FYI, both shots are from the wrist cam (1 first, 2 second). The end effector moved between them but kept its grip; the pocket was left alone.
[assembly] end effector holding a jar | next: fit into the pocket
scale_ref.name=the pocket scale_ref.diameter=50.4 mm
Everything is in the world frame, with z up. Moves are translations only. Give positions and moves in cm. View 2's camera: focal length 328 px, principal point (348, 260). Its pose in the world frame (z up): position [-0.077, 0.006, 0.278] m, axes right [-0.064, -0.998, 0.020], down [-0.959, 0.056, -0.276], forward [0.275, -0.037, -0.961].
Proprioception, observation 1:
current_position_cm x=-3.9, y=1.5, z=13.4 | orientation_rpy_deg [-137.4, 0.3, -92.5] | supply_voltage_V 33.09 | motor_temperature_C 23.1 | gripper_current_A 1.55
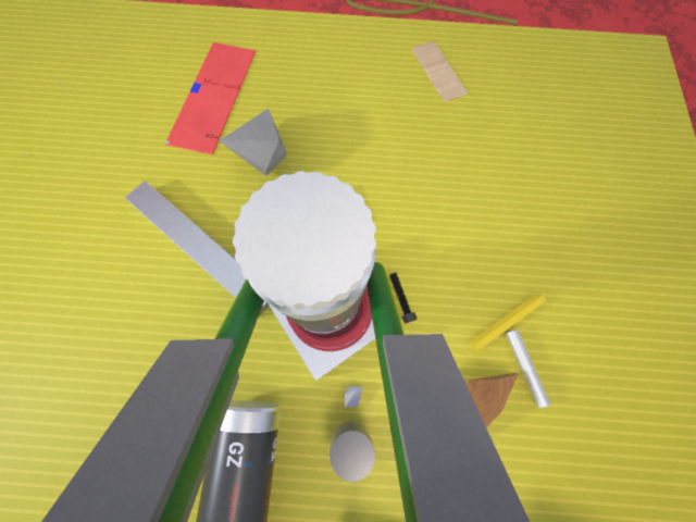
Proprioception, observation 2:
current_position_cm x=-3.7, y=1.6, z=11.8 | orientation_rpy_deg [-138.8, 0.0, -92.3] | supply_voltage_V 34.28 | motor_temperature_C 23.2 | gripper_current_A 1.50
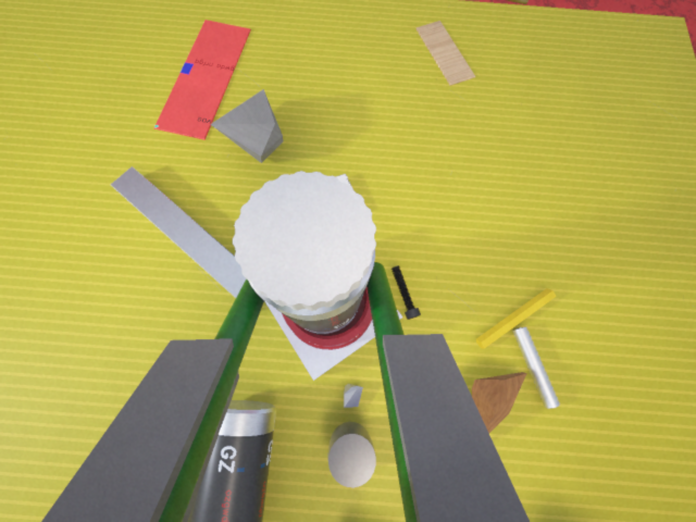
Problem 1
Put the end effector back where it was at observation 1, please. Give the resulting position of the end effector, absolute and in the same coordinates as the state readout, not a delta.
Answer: x=-3.9, y=1.5, z=13.4
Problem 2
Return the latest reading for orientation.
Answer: [-138.8, 0.0, -92.3]
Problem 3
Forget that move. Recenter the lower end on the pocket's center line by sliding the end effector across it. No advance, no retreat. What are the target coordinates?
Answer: x=-3.7, y=1.3, z=11.8
